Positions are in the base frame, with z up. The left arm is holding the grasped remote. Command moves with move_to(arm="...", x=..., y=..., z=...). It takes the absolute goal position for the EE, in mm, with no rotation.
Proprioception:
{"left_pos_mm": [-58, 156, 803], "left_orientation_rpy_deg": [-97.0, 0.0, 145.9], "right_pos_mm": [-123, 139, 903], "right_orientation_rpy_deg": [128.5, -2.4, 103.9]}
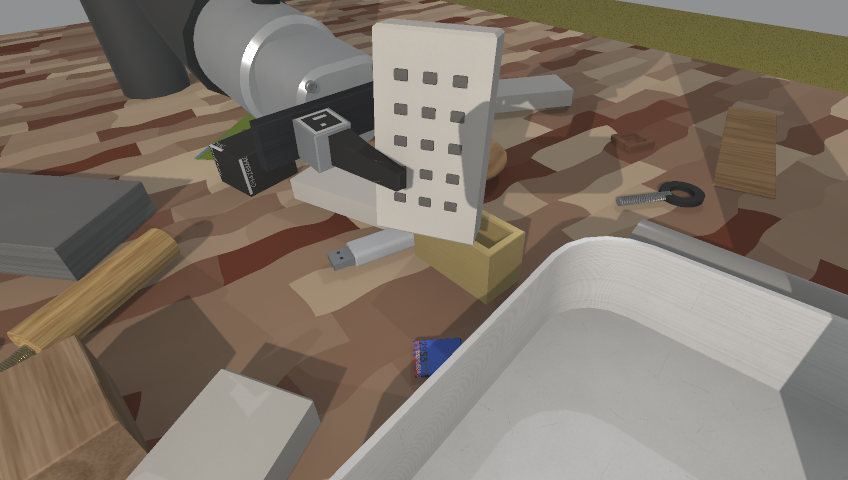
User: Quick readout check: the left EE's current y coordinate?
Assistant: 156 mm

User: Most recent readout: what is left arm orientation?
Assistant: [-97.0, 0.0, 145.9]

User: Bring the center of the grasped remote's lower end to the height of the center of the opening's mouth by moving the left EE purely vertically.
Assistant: move_to(arm="left", x=-58, y=156, z=790)

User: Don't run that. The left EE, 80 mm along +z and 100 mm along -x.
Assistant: move_to(arm="left", x=-158, y=156, z=883)
